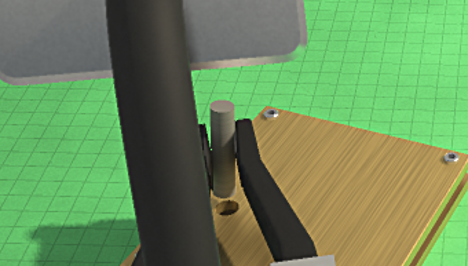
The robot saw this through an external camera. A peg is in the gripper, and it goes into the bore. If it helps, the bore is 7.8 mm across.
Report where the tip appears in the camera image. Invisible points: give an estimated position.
(224,191)

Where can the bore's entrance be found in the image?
(227,207)

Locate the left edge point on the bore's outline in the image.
(215,210)

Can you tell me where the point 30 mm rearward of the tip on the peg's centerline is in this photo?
(222,114)

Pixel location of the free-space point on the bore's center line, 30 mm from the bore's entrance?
(212,135)

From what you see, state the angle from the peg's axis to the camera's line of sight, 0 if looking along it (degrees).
53.9 deg

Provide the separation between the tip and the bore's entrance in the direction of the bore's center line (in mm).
5.7 mm

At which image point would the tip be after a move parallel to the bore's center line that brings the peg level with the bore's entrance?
(226,204)

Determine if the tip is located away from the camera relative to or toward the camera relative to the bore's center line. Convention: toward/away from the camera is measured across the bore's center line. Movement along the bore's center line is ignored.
Away

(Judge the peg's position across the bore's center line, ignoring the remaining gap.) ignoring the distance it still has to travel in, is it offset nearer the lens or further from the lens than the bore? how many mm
further from the lens, 1.7 mm

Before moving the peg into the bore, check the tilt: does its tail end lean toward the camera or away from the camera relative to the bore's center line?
Away

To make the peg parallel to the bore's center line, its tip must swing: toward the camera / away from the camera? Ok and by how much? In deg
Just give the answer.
Away, 2.6 deg

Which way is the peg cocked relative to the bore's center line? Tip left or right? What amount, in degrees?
Left, 8.2 deg

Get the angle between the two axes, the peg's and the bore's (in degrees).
8.6 deg
